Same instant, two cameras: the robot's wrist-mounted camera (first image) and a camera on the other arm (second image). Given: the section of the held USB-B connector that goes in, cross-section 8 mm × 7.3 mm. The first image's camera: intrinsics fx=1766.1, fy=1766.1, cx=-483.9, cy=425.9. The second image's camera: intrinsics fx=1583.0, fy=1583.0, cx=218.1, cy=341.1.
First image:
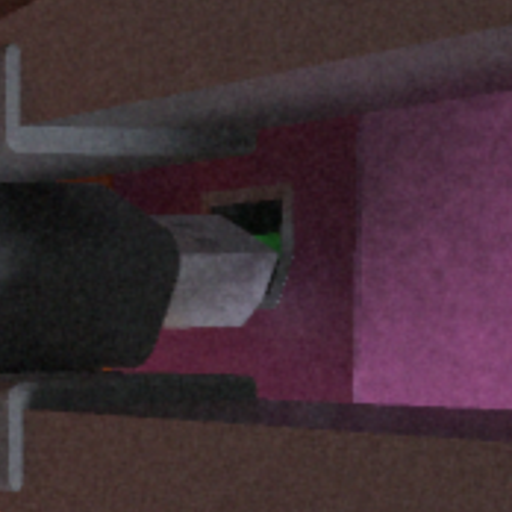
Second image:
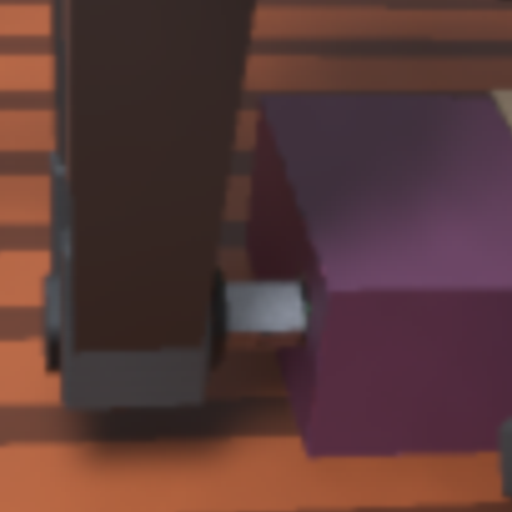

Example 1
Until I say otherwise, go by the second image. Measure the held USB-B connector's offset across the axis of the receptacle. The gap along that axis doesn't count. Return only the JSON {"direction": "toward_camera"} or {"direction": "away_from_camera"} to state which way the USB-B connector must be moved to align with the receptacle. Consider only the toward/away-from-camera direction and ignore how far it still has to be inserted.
{"direction": "away_from_camera"}
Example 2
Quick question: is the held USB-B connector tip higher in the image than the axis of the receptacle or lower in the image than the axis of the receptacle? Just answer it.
Lower
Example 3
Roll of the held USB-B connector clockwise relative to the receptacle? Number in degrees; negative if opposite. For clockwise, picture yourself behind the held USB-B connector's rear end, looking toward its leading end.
+27
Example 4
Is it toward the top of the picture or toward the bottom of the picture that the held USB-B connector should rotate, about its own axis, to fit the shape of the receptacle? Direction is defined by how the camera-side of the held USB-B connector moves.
Up
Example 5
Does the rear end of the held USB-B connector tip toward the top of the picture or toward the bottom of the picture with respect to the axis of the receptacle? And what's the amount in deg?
1 degree down
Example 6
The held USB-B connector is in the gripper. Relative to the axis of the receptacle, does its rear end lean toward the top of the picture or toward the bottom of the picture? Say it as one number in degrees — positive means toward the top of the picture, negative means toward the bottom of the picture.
-1
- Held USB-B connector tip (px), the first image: [237, 272]
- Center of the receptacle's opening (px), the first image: [245, 248]
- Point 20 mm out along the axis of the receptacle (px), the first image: [45, 247]
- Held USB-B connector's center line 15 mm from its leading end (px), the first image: [87, 275]
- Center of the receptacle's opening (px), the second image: [301, 309]
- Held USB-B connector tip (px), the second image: [298, 317]
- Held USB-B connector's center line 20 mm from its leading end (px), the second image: [167, 320]
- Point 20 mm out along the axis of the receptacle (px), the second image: [171, 311]
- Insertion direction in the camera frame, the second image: [0.99, -0.02, 0.16]
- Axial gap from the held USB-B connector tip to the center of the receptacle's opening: 0.9 mm
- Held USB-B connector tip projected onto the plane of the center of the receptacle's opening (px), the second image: [304, 316]
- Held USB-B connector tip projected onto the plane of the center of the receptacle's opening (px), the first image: [245, 272]
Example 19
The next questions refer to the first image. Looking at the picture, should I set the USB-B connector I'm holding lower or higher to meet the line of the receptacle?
higher
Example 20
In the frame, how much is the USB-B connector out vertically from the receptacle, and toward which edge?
2.0 mm, toward the bottom edge
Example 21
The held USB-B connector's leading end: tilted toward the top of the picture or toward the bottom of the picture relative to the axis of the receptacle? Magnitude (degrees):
1 degree up
